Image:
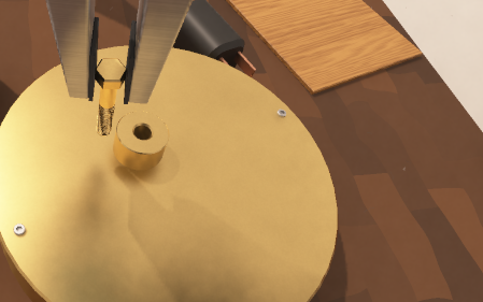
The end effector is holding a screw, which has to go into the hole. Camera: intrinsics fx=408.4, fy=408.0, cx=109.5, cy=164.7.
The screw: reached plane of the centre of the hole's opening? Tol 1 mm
No
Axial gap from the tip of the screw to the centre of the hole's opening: 3.6 mm
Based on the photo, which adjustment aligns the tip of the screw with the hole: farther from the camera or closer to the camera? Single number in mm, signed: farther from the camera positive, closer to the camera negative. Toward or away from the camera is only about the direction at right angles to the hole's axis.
6.6
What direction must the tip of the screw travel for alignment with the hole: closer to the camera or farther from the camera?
Farther
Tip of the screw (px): (103, 130)
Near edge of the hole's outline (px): (141, 138)
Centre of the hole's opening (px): (143, 131)
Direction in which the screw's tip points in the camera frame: [-0.08, 0.44, 0.90]
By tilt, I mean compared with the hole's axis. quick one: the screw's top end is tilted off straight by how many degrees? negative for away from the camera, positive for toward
+6.3°
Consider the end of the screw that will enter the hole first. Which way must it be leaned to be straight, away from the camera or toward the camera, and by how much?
Toward the camera, 6.3°
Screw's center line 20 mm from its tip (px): (107, 101)
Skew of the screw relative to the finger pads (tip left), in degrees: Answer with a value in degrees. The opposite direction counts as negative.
1.4
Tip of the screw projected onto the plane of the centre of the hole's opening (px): (102, 135)
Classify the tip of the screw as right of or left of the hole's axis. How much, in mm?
15.8 mm left
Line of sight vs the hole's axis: 38.3°
